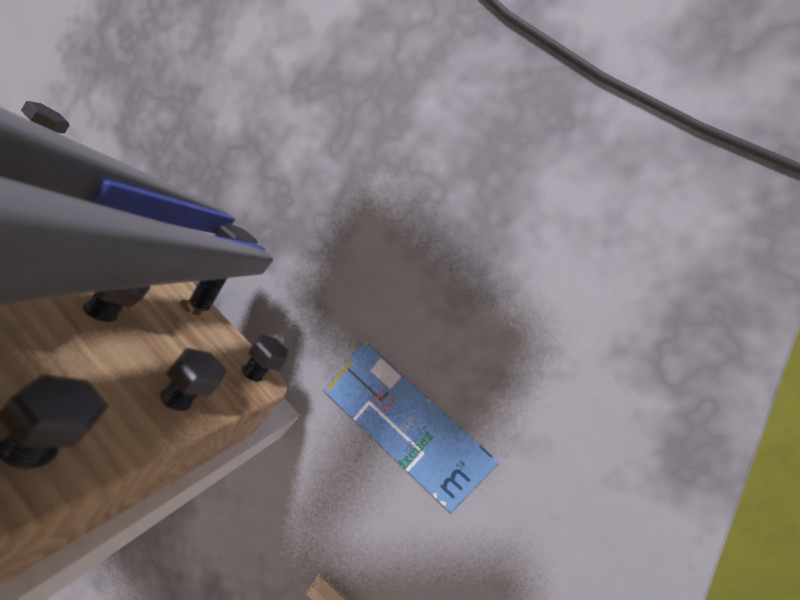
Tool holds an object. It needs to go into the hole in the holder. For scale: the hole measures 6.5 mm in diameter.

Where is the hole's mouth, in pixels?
(191, 307)
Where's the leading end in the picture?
(199, 305)
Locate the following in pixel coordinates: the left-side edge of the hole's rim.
(180, 301)
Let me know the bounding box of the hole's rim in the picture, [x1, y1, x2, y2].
[179, 299, 202, 315]
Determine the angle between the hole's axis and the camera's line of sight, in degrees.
61 deg
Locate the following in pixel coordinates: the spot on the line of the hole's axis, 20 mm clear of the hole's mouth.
(230, 254)
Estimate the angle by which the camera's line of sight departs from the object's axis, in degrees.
62 deg
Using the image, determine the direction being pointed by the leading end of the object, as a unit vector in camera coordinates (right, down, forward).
[-0.57, 0.79, 0.22]
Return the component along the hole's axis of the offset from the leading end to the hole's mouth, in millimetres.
2.9 mm
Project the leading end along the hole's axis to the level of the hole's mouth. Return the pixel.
(193, 312)
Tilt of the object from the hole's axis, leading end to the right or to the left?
right
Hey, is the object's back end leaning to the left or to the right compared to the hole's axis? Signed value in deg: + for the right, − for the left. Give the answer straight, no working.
-6
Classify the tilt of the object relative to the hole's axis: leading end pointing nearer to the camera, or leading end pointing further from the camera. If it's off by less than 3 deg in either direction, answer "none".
none
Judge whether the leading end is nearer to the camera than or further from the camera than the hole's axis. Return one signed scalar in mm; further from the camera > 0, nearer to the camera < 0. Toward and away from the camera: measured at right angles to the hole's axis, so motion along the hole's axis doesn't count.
-2.0
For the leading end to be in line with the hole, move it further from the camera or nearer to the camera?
further
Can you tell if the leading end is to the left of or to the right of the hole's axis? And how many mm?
right, 1.3 mm
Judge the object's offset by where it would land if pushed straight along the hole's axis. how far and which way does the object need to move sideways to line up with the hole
1.3 mm left
